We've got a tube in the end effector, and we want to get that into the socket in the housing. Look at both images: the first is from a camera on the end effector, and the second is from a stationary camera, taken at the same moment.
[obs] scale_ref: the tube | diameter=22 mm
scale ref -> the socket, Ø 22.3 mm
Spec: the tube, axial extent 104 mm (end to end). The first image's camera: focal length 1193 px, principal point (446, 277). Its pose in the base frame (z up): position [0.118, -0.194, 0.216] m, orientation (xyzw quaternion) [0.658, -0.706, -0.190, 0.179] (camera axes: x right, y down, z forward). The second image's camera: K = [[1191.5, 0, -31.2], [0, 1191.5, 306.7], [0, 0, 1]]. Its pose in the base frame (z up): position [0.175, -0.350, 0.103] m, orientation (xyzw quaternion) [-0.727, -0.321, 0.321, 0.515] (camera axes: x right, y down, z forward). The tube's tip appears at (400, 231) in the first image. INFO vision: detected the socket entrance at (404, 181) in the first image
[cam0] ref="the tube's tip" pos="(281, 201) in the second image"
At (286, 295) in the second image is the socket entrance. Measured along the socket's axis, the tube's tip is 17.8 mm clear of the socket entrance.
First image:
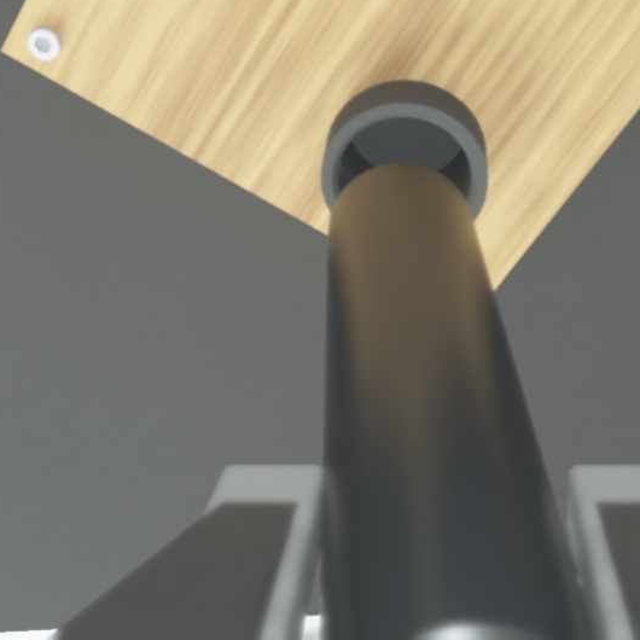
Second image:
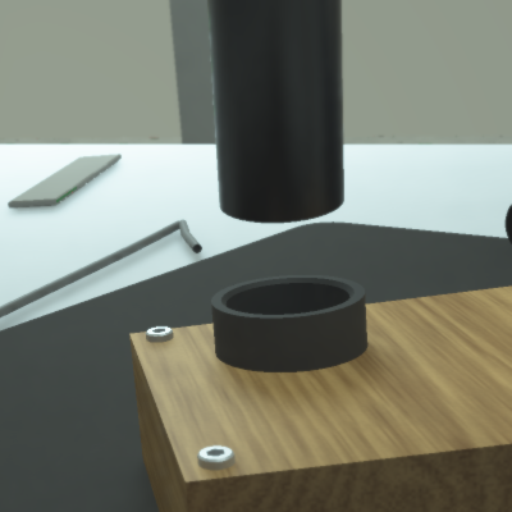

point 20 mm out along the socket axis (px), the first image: (400, 239)
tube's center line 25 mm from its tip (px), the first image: (409, 300)
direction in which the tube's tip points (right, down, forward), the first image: [-0.08, -0.40, 0.91]
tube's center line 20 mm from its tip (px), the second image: (277, 93)
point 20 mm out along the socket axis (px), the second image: (279, 189)
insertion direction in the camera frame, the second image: [0.14, 0.95, 0.26]
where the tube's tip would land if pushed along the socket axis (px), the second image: (287, 295)
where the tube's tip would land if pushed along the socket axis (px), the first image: (404, 181)
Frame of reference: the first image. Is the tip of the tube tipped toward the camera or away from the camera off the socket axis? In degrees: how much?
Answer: 7° away
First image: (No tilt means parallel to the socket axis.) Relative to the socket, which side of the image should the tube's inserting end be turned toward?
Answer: Right
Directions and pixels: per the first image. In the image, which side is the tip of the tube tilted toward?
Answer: Left
